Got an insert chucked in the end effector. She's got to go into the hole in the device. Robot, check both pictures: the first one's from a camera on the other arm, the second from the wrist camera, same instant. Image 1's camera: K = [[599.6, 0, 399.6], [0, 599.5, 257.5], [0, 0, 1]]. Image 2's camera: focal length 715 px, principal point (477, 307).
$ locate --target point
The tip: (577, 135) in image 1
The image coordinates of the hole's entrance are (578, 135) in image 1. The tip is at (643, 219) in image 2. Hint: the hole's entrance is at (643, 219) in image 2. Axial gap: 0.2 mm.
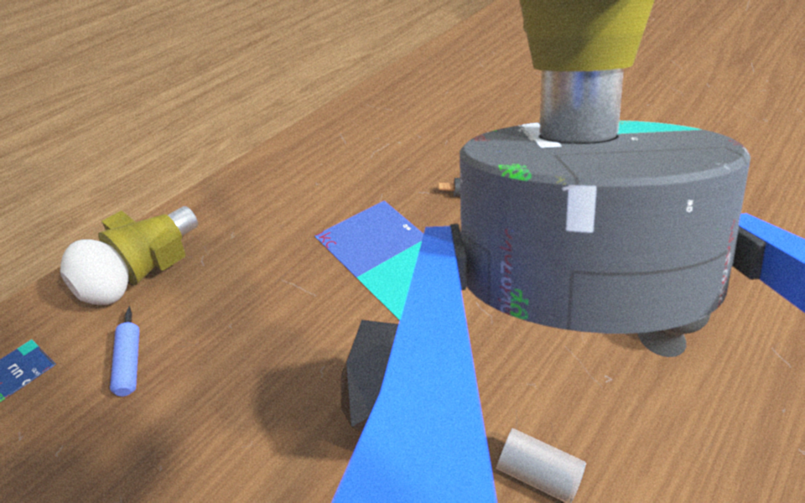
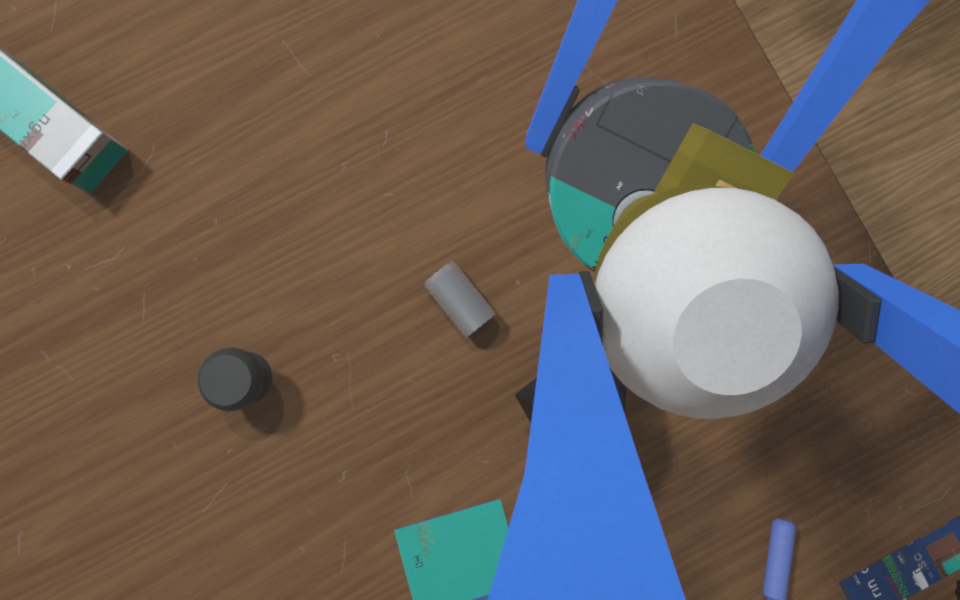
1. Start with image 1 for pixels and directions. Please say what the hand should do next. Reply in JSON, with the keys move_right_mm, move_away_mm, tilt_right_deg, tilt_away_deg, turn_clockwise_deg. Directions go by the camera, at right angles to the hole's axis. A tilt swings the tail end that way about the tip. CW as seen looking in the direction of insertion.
{"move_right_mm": 0.0, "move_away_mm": 0.0, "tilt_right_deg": 0, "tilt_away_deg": 0, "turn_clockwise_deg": 0}
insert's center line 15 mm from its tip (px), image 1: (582, 50)
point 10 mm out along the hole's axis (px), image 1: (581, 80)
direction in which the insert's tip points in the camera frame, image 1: [0.05, 0.92, 0.38]
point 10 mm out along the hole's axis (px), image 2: (651, 229)
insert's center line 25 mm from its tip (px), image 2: (665, 247)
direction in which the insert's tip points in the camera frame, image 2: [0.04, -0.34, 0.94]
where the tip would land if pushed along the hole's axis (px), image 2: (643, 219)
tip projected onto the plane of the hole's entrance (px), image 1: (577, 135)
